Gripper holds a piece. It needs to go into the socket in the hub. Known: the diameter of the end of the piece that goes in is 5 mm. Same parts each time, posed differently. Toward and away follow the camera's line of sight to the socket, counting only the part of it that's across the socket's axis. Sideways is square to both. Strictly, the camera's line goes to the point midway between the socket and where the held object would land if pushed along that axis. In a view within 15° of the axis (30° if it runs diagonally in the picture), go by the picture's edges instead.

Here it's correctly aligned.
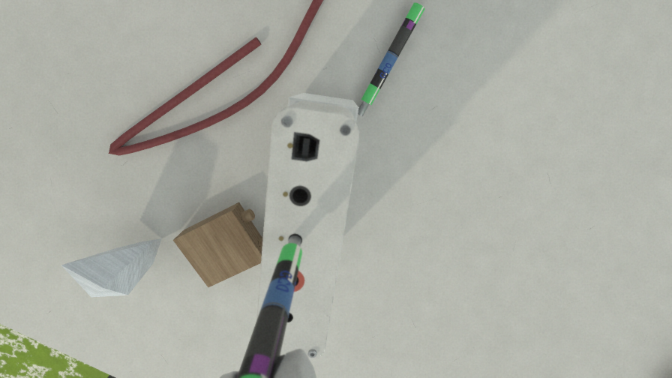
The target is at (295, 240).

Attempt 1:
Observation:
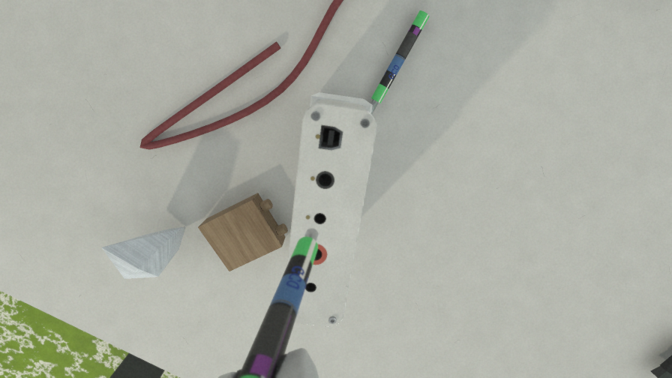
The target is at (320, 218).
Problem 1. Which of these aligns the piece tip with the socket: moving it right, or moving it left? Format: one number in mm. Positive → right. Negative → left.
2.2
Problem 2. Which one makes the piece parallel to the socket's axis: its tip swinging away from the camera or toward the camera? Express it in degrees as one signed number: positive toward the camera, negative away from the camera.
-4
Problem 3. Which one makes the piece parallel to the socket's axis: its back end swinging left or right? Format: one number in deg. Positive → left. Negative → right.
-6
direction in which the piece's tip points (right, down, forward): [0.11, -0.35, 0.93]

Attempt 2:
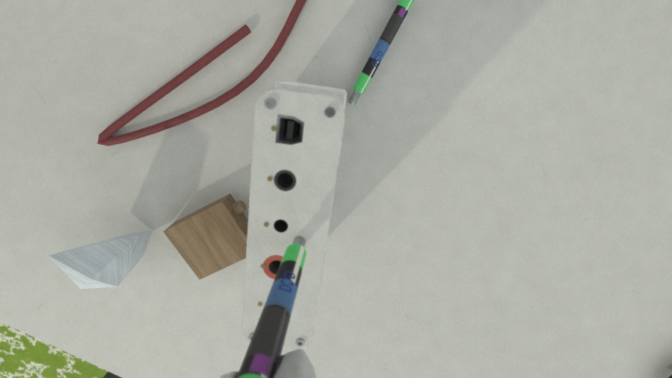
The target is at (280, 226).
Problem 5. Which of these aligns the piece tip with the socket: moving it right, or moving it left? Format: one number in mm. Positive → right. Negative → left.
-8.9
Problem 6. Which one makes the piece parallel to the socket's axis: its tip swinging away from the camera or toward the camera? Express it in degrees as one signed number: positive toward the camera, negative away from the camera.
0
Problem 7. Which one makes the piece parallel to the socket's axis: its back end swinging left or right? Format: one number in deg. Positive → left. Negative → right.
-2
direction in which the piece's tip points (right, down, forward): [0.03, -0.29, 0.96]

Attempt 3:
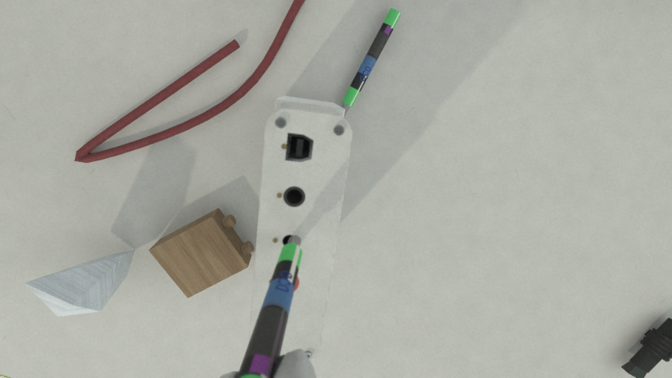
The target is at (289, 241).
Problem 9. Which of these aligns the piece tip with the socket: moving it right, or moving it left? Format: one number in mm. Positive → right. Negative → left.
-2.2
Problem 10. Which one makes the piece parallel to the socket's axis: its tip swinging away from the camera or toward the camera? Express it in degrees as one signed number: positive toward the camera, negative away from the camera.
-2
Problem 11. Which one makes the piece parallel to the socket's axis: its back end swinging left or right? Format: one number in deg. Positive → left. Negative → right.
-6
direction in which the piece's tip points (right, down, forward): [0.00, -0.30, 0.95]

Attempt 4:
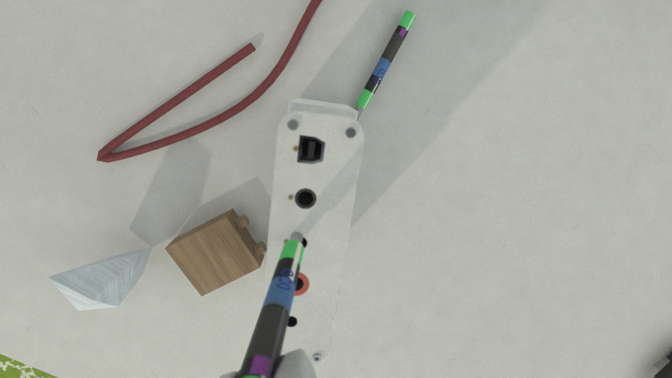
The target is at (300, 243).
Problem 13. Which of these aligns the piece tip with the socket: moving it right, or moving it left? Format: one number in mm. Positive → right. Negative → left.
1.7
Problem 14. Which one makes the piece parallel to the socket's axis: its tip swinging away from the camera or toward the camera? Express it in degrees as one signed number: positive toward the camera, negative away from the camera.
-3
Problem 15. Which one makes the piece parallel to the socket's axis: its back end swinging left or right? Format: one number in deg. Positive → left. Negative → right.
-3
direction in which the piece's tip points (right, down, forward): [0.01, -0.33, 0.94]

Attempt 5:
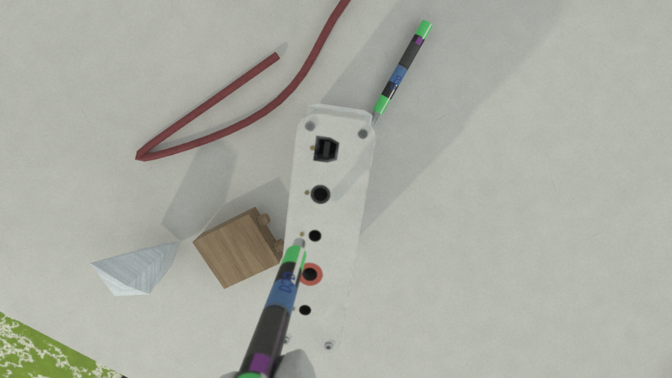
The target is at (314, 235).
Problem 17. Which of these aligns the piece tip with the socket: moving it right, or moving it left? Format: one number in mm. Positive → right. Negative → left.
5.4
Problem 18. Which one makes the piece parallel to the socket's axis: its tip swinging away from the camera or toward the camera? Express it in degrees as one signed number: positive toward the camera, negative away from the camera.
-1
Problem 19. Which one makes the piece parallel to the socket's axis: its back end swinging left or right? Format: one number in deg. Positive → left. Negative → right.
0
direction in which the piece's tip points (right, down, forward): [0.03, -0.28, 0.96]

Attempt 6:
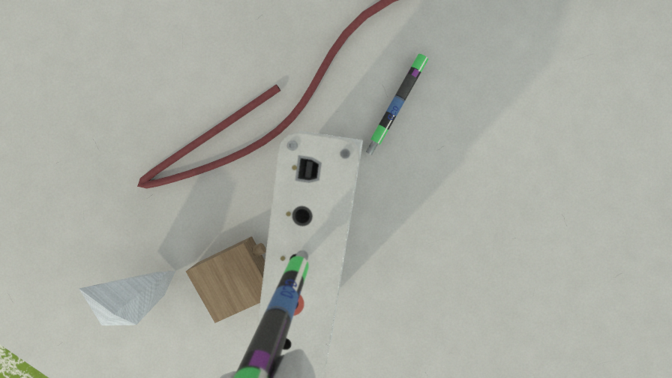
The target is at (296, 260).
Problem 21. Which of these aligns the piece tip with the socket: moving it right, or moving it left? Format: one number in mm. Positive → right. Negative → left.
-1.3
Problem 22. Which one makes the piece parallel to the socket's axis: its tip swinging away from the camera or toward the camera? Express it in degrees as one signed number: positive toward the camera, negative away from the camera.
-2
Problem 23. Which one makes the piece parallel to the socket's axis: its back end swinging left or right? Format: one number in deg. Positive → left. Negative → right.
3
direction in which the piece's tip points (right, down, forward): [0.05, -0.18, 0.98]

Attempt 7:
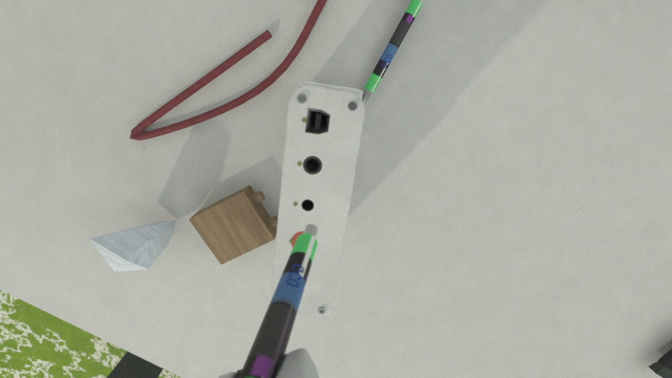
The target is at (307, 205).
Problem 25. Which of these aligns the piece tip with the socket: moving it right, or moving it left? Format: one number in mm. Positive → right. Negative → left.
-3.8
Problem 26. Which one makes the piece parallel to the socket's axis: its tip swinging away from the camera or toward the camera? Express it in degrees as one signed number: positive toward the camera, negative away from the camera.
-6
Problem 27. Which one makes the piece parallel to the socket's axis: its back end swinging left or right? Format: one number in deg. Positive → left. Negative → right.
-5
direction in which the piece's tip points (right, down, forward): [0.10, -0.38, 0.92]
